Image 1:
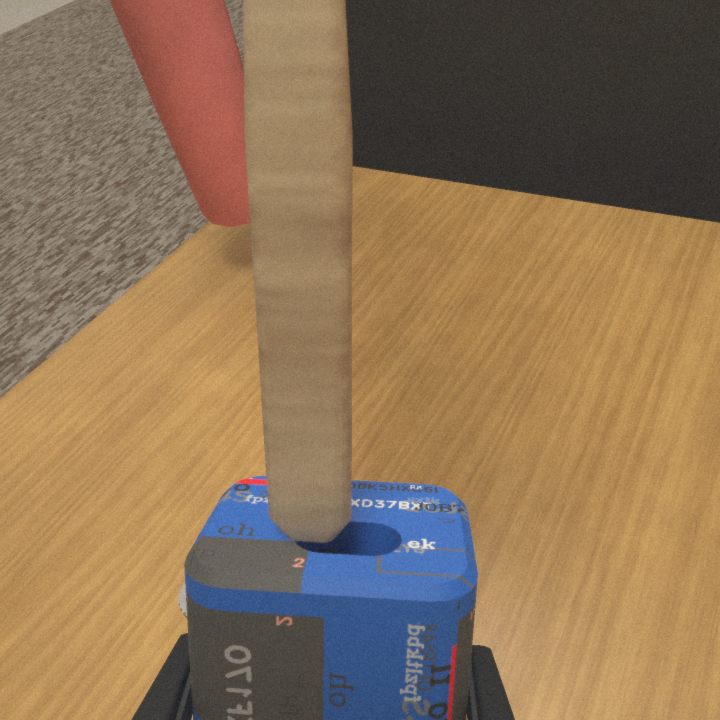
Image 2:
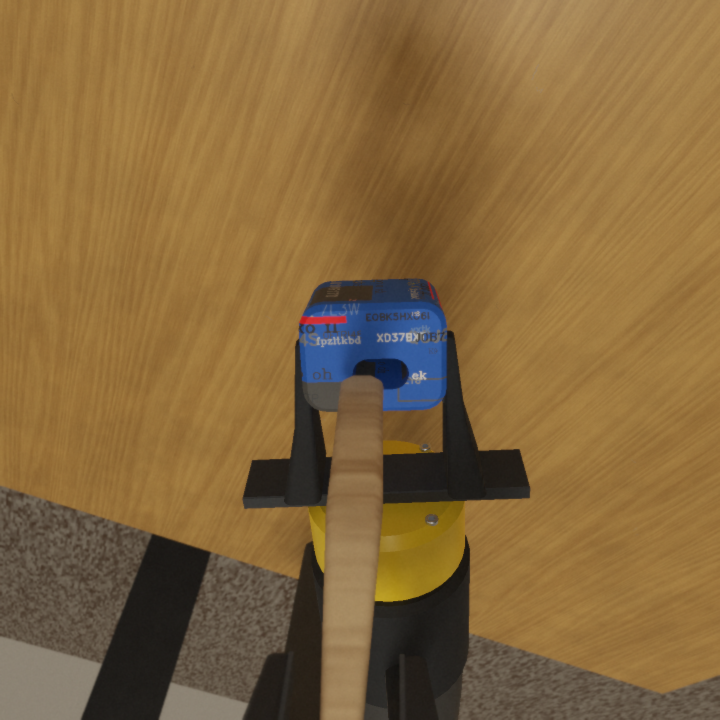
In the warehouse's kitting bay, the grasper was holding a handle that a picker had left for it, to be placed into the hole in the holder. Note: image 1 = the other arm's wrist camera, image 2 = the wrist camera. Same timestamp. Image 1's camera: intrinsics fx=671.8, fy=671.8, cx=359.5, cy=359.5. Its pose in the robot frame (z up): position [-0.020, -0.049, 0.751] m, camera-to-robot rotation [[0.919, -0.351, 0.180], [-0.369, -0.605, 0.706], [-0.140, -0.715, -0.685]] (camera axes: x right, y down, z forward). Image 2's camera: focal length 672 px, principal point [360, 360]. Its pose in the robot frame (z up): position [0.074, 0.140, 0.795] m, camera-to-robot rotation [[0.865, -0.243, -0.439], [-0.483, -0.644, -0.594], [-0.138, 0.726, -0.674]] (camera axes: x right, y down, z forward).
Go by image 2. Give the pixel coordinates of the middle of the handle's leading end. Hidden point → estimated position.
[362, 380]
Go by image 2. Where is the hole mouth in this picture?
[380, 374]
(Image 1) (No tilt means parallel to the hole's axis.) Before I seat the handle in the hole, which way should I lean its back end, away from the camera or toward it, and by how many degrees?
Away from the camera, by 9 degrees.
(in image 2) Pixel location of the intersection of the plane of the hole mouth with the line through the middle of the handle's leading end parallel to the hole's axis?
[362, 379]
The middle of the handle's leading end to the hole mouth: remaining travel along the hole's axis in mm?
1.0 mm
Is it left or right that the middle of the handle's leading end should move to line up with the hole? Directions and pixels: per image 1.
Right
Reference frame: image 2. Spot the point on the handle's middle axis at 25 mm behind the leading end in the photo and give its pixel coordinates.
[359, 424]
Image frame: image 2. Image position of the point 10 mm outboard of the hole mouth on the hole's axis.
[380, 385]
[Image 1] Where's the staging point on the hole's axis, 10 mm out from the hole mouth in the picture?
[348, 480]
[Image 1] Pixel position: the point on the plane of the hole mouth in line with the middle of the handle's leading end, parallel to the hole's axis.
[310, 539]
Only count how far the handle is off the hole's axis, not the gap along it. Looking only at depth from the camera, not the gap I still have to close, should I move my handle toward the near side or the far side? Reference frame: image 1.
Toward the far side.
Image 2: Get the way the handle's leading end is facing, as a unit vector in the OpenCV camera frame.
[0.03, -0.47, 0.88]
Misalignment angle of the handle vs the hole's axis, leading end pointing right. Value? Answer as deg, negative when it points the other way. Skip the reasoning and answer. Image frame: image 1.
1
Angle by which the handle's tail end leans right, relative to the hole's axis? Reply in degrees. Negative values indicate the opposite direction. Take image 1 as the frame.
-1
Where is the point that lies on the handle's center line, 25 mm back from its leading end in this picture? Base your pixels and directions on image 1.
[306, 396]
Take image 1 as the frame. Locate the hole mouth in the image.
[347, 537]
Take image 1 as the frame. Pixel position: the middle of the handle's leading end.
[310, 534]
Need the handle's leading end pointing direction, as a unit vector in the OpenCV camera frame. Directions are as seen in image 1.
[-0.01, 0.90, 0.43]
